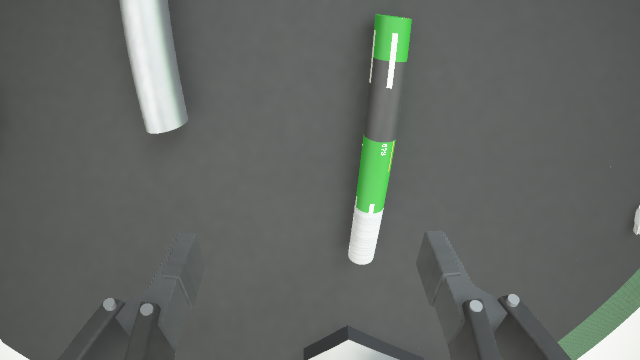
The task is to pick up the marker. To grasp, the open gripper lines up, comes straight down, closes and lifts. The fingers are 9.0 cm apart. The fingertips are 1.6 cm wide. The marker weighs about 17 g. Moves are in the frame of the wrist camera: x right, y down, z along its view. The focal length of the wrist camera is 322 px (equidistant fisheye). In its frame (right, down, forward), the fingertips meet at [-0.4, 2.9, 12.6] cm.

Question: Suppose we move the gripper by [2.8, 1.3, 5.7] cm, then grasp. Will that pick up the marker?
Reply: No.

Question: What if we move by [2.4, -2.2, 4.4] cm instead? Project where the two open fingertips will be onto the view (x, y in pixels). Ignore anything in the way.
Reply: [272, 192] and [436, 191]
